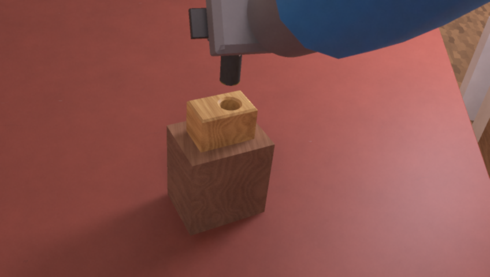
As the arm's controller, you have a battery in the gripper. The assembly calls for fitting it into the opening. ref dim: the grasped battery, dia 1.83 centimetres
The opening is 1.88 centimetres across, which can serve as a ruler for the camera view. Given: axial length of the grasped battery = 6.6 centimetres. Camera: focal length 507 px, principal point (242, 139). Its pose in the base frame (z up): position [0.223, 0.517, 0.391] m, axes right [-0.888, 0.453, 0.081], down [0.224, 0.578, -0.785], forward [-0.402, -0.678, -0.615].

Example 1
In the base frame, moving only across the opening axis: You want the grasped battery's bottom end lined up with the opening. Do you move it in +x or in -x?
-x
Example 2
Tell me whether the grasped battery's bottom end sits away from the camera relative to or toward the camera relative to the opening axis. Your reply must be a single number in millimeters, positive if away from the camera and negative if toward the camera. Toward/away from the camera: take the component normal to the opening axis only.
-1
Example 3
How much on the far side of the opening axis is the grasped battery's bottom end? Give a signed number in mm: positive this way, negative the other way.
-1
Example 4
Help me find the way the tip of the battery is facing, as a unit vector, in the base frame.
[-0.01, 0.00, -1.00]
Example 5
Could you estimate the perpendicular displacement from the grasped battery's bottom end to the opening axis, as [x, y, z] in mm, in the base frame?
[-1.9, 0.2, 0.0]
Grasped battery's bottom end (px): (229, 80)
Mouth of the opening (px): (229, 103)
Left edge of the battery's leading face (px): (219, 79)
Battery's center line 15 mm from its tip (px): (230, 66)
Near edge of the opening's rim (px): (229, 109)
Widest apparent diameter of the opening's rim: 20 px
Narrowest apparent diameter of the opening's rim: 11 px
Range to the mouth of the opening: 46.9 cm
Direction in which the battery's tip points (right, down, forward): [-0.07, 0.78, 0.62]
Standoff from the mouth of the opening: 25 mm
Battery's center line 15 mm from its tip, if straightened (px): (230, 66)
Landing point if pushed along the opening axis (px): (228, 103)
